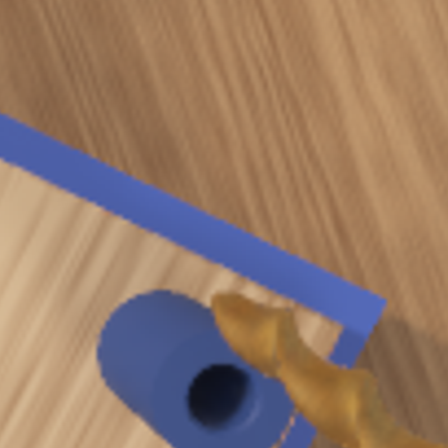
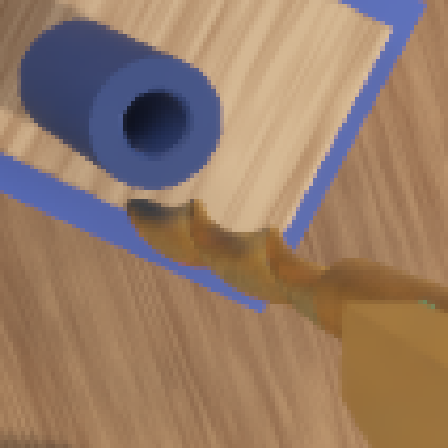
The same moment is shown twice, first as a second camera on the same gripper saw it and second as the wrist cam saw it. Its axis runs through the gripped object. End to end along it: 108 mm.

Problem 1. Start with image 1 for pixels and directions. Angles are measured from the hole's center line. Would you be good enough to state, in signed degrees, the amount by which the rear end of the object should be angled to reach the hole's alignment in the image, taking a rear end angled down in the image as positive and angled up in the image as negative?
-8°

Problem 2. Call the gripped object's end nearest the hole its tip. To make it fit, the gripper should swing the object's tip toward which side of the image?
Right

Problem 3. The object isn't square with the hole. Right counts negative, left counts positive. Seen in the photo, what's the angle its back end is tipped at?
-3°

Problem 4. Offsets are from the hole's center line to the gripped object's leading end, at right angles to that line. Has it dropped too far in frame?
No

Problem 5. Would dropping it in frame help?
Yes
